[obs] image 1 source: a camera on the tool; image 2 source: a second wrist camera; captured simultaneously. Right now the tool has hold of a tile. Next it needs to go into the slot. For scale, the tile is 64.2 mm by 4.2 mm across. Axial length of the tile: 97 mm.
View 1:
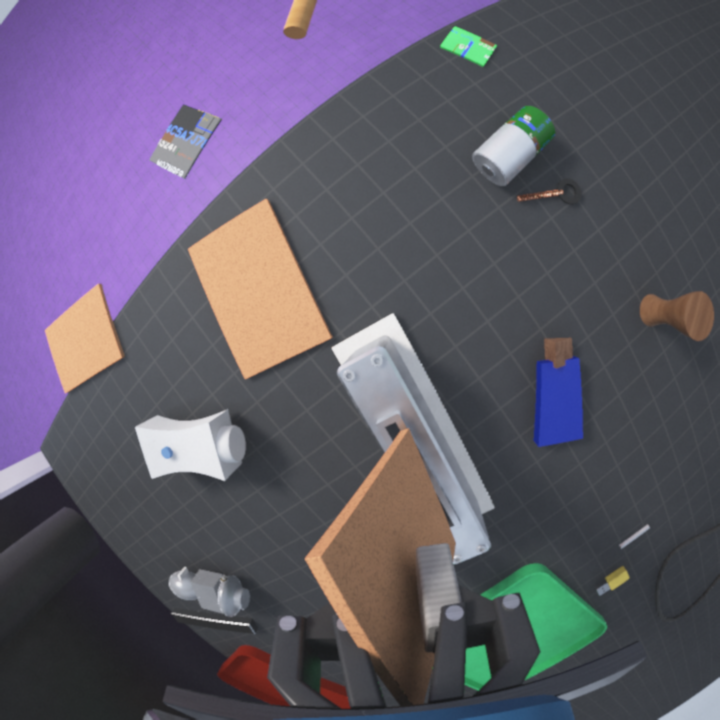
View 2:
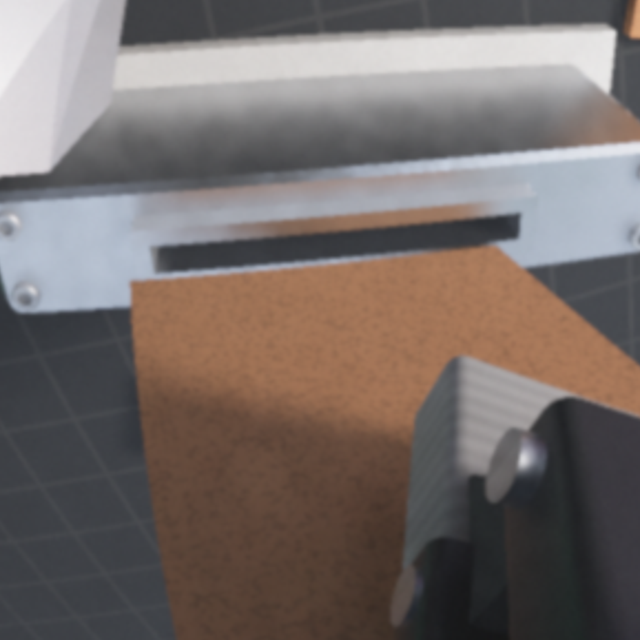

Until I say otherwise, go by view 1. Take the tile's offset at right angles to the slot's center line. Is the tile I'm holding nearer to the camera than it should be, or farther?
It's farther than it should be.
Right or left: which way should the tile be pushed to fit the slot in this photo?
It should be pushed to the left.
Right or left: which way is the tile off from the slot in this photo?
It's off to the right.
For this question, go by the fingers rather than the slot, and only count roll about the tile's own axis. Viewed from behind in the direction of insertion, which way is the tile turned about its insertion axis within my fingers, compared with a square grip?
Anticlockwise
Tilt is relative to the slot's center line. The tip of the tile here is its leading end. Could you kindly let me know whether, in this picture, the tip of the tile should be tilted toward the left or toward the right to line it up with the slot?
The tip should be tilted toward the left.
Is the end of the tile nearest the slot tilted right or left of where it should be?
right
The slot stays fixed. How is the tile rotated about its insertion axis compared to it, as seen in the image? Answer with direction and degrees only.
clockwise 5 degrees
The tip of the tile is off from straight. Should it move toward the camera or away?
toward
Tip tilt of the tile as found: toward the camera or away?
As found, the tip is tilted 5° away from the camera.
